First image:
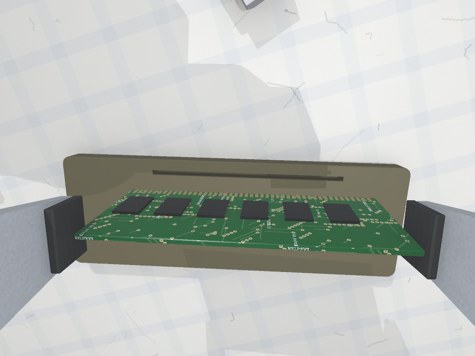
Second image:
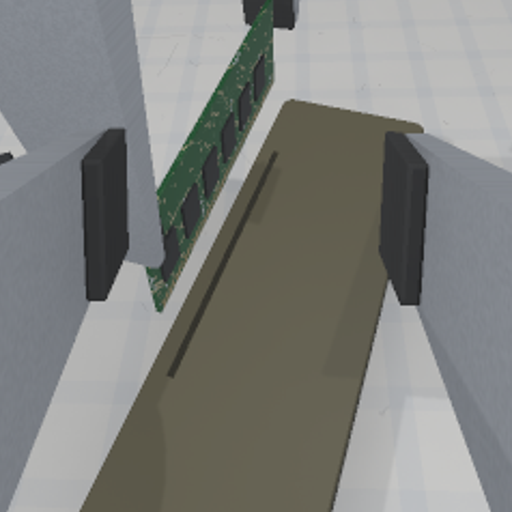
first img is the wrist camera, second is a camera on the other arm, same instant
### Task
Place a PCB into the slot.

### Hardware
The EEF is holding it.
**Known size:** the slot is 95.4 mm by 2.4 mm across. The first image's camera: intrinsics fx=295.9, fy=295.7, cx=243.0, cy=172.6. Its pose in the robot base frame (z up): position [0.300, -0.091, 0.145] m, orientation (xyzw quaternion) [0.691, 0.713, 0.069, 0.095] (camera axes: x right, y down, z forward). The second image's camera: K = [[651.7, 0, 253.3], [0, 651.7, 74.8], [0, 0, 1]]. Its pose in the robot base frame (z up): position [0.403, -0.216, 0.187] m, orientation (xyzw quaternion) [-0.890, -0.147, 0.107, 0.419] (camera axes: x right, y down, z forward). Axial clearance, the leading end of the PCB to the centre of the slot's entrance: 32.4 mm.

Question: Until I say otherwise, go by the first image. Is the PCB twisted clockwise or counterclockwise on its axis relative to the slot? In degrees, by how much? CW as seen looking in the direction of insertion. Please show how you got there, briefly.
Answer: Across its leading end, its midline runs from (138, 191) to (367, 199)
Matched to the slot, that would run from (138, 189) to (367, 201)
So it's rolled about 1° counterclockwise
Answer: 1 deg counterclockwise

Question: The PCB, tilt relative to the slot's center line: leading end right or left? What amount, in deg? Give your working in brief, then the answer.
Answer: Leading end at (250, 195)
30 mm back along its center line: (244, 231)
If it were straight, that would be at (248, 226)
The difference has a component of 4.1 px left
At about 3.39 px/mm, that's 4.1 / 3.39 = 1.2 mm
Its back end leans asin(1.2 / 30) = 2° that way, so its leading end points right
Answer: 2 deg right

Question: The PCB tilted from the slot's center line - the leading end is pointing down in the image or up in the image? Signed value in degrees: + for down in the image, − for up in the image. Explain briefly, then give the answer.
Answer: Leading end at (250, 195)
30 mm back along its center line: (244, 231)
If it were straight, that would be at (248, 226)
The difference has a component of 5.2 px down in the image
At about 3.15 px/mm, that's 5.2 / 3.15 = 1.7 mm
Its back end leans asin(1.7 / 30) = 3° that way, so its leading end points up in the image
Answer: -3
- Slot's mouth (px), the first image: (246, 175)
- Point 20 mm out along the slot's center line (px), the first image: (245, 186)
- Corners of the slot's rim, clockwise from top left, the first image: (155, 170), (340, 176), (339, 181), (155, 174)
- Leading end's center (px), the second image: (224, 179)
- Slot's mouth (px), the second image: (231, 247)
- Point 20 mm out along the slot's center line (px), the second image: (225, 209)
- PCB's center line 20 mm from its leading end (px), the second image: (220, 136)
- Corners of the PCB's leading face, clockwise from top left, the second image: (267, 86), (271, 86), (165, 305), (160, 303)
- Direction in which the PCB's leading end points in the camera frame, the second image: [0.03, 0.74, 0.67]
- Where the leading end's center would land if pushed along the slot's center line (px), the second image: (233, 242)
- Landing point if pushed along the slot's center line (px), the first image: (251, 175)

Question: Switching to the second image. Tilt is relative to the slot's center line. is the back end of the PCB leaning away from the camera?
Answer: no

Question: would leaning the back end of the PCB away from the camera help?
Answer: yes
